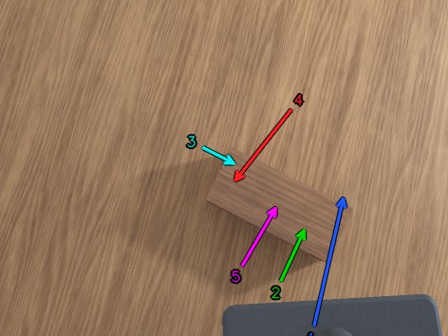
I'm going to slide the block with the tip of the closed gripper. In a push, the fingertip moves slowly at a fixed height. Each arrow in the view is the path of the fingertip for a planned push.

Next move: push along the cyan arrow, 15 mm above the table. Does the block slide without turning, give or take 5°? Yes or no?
Yes
